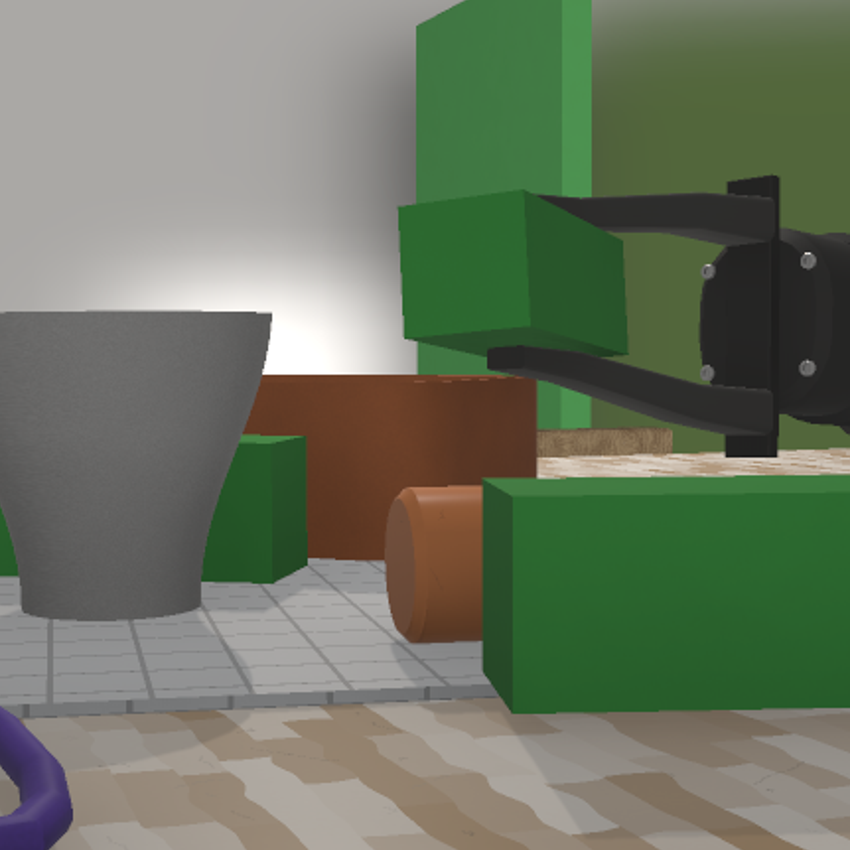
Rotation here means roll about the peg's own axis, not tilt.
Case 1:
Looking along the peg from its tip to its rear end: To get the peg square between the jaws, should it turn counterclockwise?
No

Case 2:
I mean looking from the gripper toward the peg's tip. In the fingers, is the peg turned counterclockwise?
No

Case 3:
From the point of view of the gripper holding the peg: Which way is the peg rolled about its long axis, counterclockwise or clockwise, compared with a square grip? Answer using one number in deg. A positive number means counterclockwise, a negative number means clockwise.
-4

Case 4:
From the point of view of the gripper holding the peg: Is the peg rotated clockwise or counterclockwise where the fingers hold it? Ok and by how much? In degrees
Clockwise, 4°
